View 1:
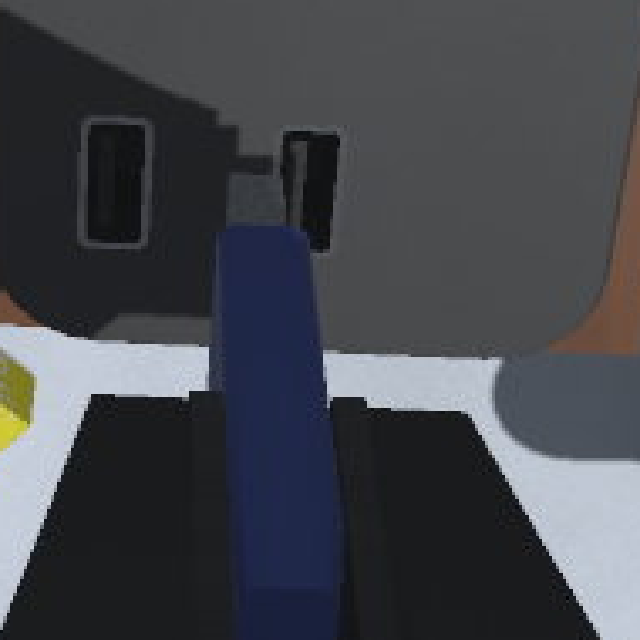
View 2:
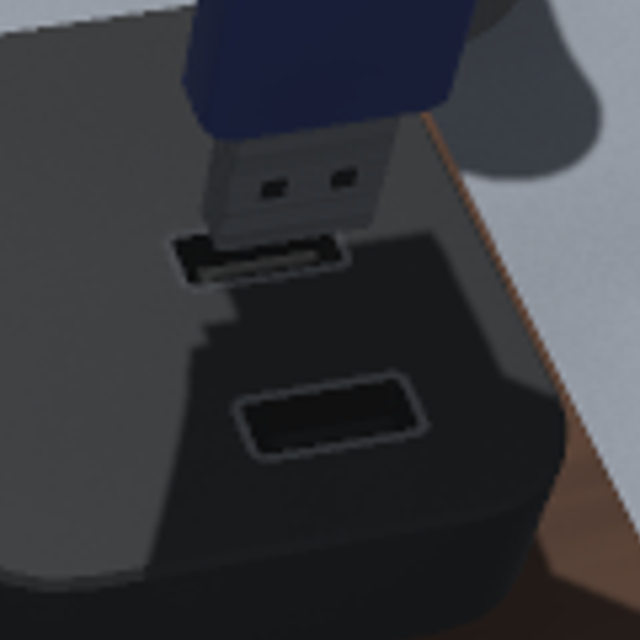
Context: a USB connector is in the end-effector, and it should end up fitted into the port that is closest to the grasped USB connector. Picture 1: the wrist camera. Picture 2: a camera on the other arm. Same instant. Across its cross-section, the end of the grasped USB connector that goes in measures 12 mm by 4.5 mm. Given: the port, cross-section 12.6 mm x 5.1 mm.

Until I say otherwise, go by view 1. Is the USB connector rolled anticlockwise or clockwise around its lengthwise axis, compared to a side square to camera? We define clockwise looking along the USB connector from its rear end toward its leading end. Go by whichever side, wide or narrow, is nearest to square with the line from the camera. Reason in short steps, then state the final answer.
Across its leading end, its midline runs from [224, 231] to [277, 233]
Square to the camera, that would run from [224, 234] to [277, 231]
So it's rolled about 7° clockwise
Final answer: Clockwise

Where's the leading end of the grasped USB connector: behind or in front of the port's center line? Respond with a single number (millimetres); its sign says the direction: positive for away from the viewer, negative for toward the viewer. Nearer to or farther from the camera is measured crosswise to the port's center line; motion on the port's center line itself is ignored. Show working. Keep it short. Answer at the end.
View 1: leading end at [250, 232], port at [306, 192]
View 2: leading end at [285, 220], port at [257, 250]
Let g be the gap along the axis, d the offset away from view 1's camera, and s the offset to the right in view 1
s ≈ -5.2 mm
In view 1 it looks 2.9 mm out along the axis: 0.54 g + 0.84 d + 0.02 s = 2.9
In view 2 it looks 1.5 mm across the axis (right is positive): 0.81 d - 0.59 s = 1.5
Solving: g = 8.6 mm, d = -1.9 mm
Final answer: -1.9

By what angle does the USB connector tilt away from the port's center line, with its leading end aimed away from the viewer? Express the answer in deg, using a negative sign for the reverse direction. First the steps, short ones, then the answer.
If it were straight, the USB connector would be seen about 34° from end-on
It's seen about 34° from end-on
Its rear end leans 34 - 34 = 0°
Final answer: 0

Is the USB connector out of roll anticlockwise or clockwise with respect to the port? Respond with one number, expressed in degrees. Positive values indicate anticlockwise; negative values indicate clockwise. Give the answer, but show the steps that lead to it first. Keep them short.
Across its leading end, its midline runs from [224, 231] to [277, 233]
Matched to the port, that would run from [224, 231] to [277, 233]
So it's rolled about 0°
Final answer: 0
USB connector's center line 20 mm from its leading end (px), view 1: [261, 380]
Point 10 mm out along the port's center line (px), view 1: [314, 255]
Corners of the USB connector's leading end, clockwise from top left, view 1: [228, 171], [282, 174], [272, 292], [220, 289]
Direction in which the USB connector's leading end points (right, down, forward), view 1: [0.05, -0.42, 0.91]
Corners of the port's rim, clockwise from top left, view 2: [169, 239], [323, 214], [345, 261], [189, 287]
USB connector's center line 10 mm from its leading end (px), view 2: [309, 115]
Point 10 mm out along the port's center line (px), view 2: [279, 152]
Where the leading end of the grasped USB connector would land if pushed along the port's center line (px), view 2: [265, 303]
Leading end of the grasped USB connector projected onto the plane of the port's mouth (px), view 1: [247, 179]

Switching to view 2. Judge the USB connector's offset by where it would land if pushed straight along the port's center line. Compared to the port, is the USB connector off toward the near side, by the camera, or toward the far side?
Toward the near side, 5.3 mm.

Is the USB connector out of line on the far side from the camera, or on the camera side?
On the camera side, 5.3 mm.

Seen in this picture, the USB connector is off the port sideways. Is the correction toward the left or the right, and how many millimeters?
Toward the left, 1.5 mm

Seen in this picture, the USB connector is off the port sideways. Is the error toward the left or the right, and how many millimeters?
Toward the right, 1.5 mm
